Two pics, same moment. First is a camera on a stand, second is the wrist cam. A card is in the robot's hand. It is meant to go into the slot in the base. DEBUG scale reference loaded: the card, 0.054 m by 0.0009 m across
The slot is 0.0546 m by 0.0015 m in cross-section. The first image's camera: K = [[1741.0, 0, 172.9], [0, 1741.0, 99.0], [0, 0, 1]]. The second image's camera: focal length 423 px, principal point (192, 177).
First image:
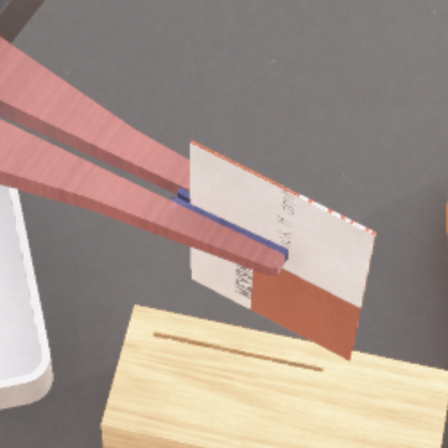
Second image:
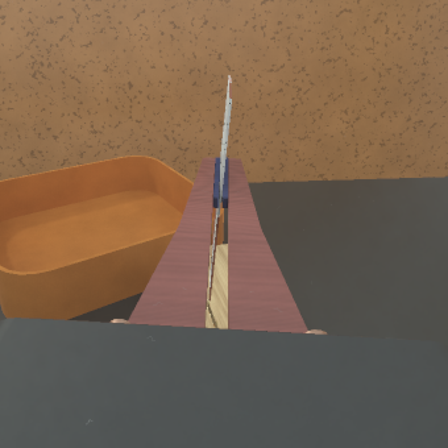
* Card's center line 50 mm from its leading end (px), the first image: (276, 246)

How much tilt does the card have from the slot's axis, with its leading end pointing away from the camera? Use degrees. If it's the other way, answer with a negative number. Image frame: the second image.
-1
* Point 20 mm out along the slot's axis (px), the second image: (215, 288)

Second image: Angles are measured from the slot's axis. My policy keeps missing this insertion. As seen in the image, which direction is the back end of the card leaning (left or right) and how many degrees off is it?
Right, 4 degrees

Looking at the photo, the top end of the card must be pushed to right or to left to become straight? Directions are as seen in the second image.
left
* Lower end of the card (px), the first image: (270, 318)
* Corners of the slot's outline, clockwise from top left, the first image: (156, 332), (320, 367), (320, 371), (155, 336)
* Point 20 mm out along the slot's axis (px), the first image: (239, 322)
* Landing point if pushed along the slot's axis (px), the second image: (210, 309)
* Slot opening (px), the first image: (237, 351)

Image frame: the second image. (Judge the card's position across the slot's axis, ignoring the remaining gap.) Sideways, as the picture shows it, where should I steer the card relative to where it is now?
Further right

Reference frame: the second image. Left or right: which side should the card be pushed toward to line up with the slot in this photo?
right
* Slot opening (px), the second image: (214, 322)

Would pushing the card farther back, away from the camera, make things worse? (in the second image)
Yes

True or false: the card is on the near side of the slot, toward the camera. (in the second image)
False
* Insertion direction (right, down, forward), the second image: [0.00, 0.92, 0.40]
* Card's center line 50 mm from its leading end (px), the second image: (221, 167)

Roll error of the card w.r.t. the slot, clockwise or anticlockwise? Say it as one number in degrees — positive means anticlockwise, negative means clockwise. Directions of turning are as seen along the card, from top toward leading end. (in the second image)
-17

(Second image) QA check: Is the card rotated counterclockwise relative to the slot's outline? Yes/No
No
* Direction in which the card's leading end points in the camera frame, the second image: [-0.07, 0.92, 0.38]
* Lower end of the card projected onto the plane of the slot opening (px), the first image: (266, 358)

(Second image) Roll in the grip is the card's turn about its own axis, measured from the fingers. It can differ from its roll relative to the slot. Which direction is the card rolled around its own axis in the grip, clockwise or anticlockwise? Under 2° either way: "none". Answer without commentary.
none
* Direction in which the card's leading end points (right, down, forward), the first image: [0.01, 0.50, 0.86]
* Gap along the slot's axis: 27 mm
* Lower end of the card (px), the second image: (211, 265)
